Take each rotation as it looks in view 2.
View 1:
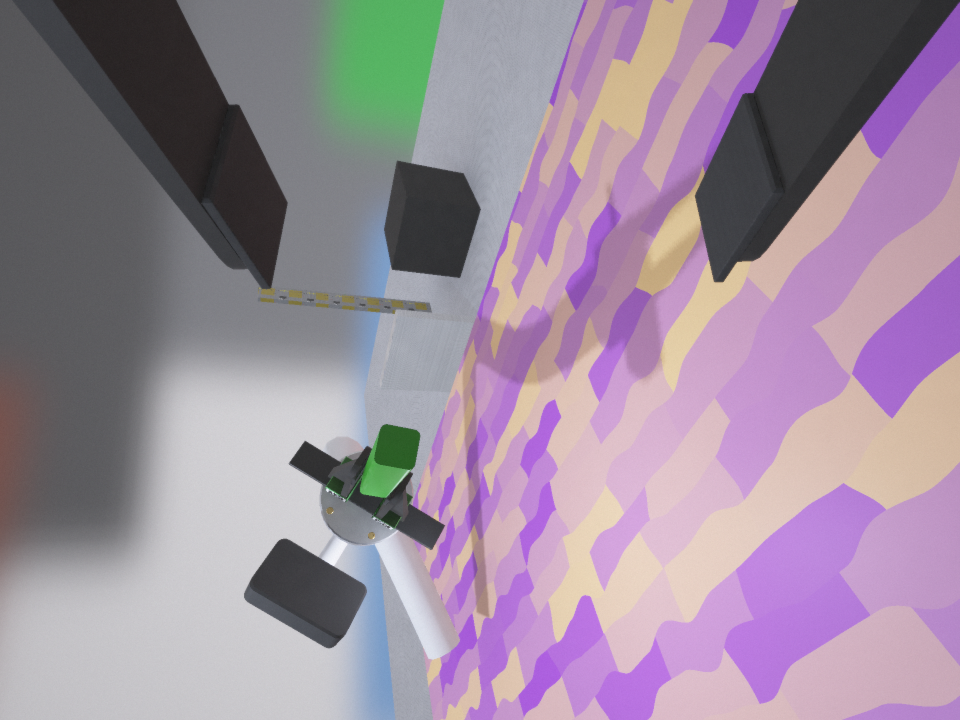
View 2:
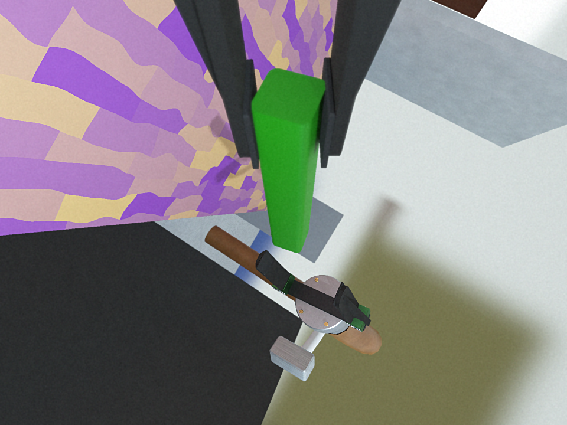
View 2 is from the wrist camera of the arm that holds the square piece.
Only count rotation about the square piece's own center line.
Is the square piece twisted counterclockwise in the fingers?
no
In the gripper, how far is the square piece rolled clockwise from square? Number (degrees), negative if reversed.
+21
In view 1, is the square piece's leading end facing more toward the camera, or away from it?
toward
